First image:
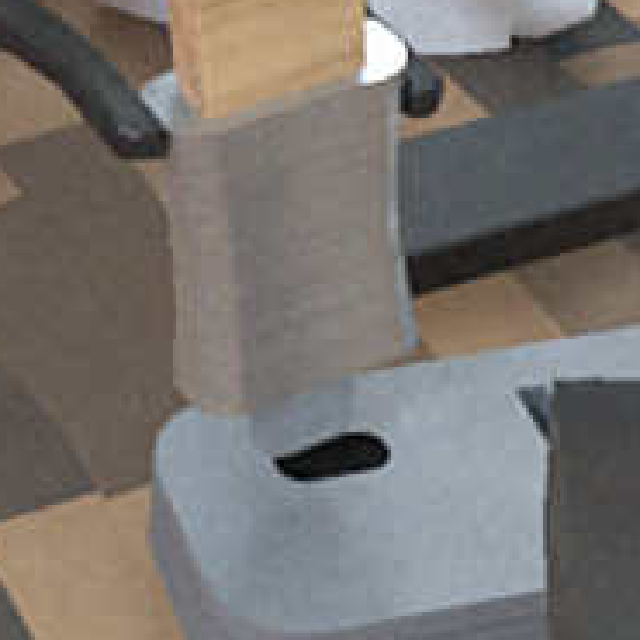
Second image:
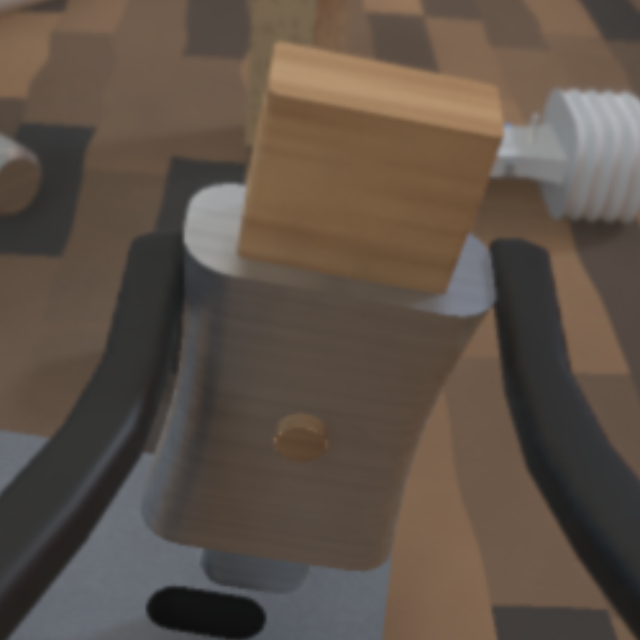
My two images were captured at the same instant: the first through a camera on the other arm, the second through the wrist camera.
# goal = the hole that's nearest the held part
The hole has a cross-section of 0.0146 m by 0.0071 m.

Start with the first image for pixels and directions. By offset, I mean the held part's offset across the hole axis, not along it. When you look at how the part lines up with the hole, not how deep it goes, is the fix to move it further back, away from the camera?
Yes

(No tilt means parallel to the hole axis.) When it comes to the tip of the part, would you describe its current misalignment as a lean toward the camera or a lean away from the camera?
Toward

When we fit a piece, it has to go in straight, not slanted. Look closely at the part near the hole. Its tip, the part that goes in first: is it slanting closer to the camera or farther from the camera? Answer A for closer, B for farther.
A

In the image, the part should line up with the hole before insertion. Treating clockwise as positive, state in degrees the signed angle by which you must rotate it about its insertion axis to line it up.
+7°

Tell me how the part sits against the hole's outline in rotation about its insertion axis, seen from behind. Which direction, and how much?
Counterclockwise, 7 degrees

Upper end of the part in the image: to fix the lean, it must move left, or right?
right

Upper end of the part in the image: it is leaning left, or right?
left

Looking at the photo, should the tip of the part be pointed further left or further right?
It should be pointed further left.

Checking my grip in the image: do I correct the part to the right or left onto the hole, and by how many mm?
Right, 3.8 mm

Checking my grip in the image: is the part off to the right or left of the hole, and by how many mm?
Left, 3.8 mm

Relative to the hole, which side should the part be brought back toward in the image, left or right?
Right
